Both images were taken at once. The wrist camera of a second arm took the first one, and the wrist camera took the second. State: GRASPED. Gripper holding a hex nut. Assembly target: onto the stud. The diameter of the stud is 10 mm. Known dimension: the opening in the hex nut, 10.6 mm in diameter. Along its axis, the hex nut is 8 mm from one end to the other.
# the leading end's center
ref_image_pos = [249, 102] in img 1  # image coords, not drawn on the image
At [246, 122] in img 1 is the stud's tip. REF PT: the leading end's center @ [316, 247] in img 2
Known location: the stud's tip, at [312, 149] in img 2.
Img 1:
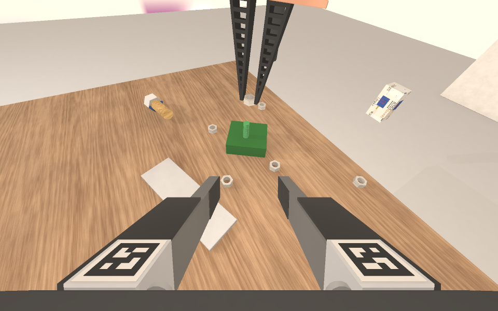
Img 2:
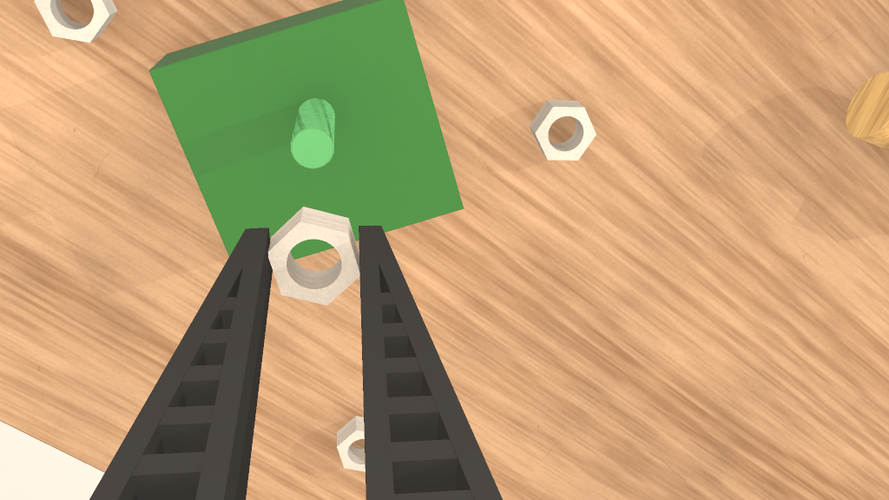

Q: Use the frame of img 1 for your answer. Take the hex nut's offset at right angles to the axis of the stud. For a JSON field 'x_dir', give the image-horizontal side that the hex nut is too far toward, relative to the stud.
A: right

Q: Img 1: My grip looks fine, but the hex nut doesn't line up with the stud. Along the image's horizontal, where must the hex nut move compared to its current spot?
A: To the left of it.

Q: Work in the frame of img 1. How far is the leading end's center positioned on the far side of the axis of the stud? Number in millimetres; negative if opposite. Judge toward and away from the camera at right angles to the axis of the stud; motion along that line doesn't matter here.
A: 11.9

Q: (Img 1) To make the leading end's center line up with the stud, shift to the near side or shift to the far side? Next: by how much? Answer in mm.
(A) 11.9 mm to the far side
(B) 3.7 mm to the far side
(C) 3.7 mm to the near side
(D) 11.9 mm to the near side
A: D
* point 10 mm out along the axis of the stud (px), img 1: [246, 117]
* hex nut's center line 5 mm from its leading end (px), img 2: [315, 257]
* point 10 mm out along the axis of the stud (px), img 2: [310, 162]
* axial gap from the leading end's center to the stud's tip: 28.5 mm
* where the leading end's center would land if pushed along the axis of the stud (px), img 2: [320, 199]
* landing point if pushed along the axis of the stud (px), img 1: [248, 117]
